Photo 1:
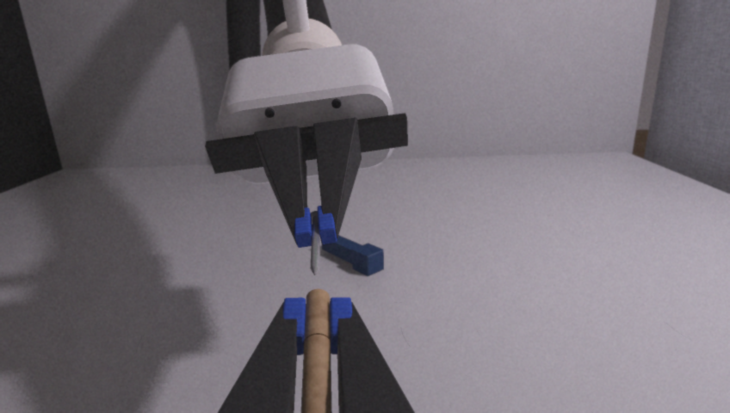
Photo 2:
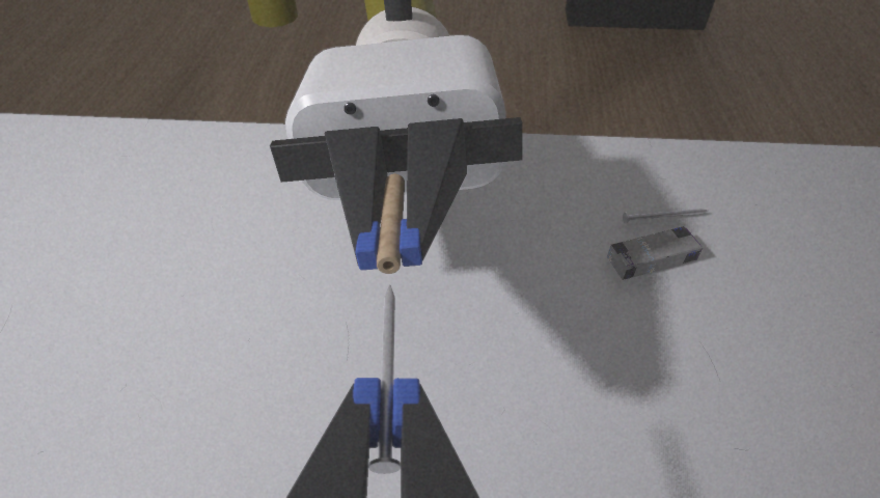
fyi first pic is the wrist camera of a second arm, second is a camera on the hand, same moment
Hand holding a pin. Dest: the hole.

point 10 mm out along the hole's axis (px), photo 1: (318, 277)
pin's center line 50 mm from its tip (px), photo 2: (385, 450)

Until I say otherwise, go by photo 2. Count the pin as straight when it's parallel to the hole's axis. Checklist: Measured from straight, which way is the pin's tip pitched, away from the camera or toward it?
The tip is pitched 10° toward the camera.
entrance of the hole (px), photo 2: (388, 265)

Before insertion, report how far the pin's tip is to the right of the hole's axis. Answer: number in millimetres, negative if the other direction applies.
1.0

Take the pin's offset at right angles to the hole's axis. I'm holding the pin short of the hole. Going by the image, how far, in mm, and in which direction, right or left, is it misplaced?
1.0 mm, right
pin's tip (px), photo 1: (314, 274)
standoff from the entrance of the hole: 10.4 mm

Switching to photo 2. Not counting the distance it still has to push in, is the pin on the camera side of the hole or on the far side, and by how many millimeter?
On the camera side, 1.2 mm.

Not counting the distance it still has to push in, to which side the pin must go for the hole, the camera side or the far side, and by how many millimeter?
To the far side, 1.2 mm.
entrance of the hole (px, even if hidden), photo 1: (317, 297)
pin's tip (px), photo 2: (390, 285)
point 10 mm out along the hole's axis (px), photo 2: (386, 286)
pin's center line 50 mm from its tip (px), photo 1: (316, 221)
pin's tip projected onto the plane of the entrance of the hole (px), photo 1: (314, 294)
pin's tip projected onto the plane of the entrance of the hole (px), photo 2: (391, 263)

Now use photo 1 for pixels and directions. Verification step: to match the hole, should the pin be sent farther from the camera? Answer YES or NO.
YES
